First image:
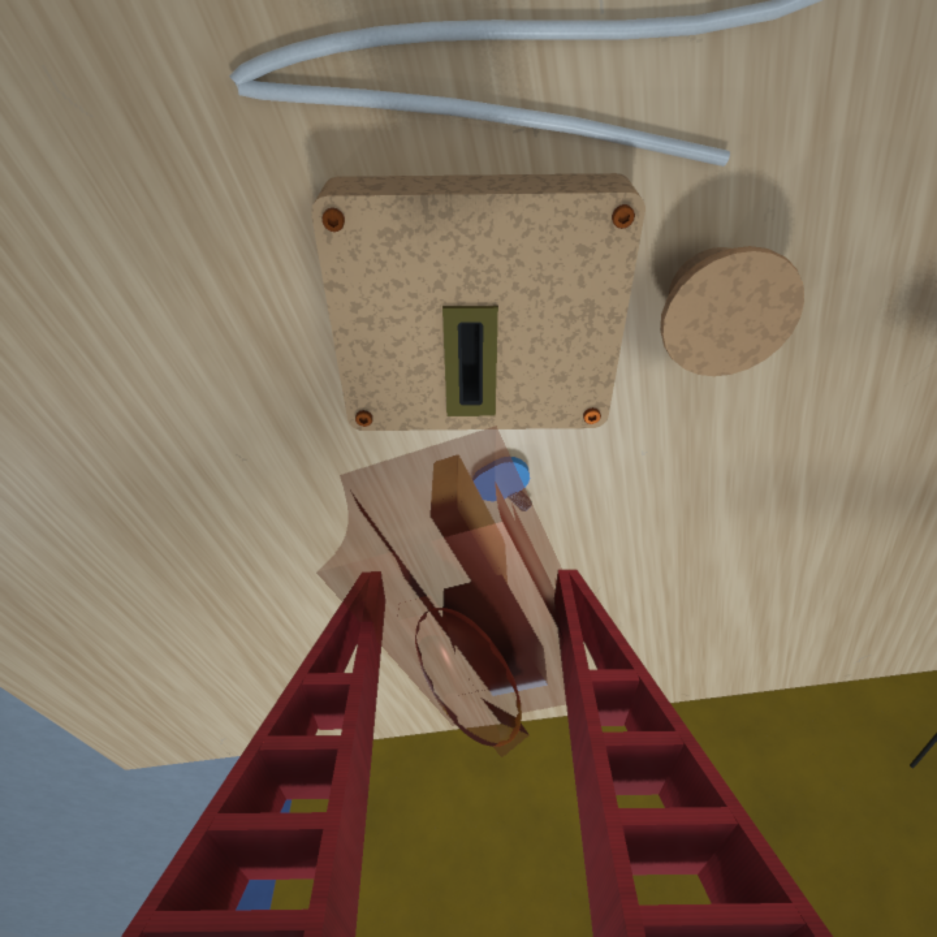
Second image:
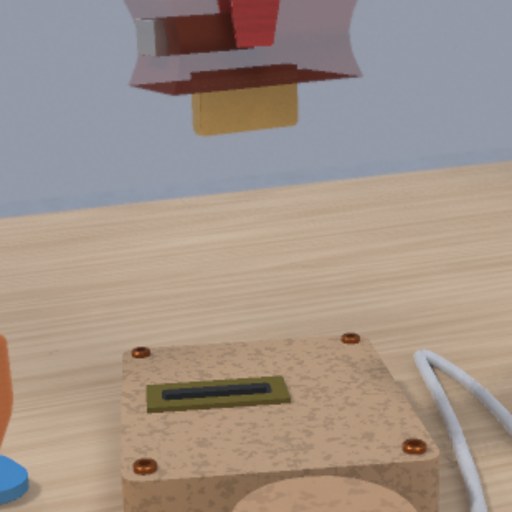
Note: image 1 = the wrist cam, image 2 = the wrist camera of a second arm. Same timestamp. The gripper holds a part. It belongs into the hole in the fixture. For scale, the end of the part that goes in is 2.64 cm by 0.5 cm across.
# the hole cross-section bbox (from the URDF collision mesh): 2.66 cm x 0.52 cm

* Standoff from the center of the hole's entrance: 68 mm
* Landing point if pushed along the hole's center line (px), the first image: (469, 335)
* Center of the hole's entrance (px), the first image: (470, 365)
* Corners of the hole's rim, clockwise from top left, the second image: (165, 390), (266, 384), (268, 391), (166, 398)
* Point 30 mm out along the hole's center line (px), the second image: (211, 281)
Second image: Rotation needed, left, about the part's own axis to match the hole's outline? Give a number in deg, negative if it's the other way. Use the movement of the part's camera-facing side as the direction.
+21.2
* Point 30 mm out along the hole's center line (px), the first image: (471, 427)
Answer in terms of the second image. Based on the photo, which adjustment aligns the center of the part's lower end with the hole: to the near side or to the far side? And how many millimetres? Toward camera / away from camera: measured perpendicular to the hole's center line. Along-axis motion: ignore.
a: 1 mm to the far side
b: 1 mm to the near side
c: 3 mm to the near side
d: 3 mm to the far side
b
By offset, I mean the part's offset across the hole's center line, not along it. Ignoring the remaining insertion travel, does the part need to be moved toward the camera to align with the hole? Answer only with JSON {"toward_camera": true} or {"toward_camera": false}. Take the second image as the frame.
{"toward_camera": true}
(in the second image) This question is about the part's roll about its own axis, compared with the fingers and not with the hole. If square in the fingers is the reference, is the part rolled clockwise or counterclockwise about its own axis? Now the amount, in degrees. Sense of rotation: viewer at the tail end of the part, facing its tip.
Counterclockwise, 21.2°
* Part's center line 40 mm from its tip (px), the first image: (472, 690)
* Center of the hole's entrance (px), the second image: (216, 391)
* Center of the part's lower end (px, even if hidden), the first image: (471, 502)
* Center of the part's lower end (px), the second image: (246, 129)
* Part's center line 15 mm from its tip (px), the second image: (244, 67)
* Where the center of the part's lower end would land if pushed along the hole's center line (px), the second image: (255, 388)
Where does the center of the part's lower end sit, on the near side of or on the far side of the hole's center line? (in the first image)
Near side
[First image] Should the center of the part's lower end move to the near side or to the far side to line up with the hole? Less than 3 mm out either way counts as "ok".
Far side
